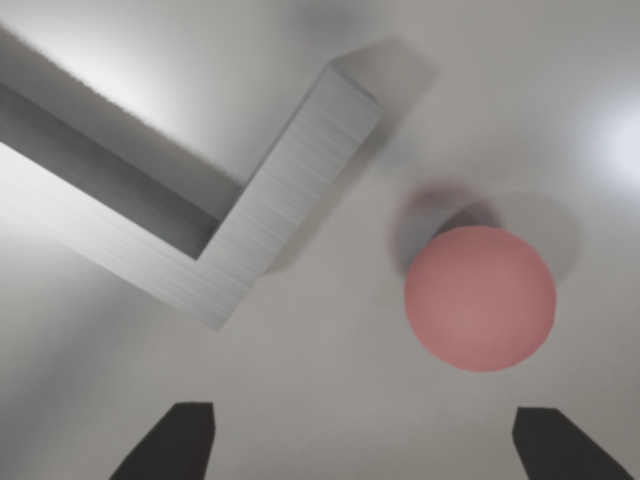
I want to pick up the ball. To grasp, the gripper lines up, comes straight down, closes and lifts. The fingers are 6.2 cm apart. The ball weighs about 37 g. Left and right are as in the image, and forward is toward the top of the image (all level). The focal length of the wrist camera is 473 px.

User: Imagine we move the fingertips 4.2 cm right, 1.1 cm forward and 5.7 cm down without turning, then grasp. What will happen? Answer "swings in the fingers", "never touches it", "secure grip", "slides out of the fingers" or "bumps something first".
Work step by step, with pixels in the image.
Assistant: Open fingertips: [387, 250] and [589, 252]
Their height above the table: 3.3 cm
Way in: clear.
The fingers overlap it by 0.9 cm from their tips.
They meet a corner or a slope.
That's too steep for friction to hold.
Answer: slides out of the fingers
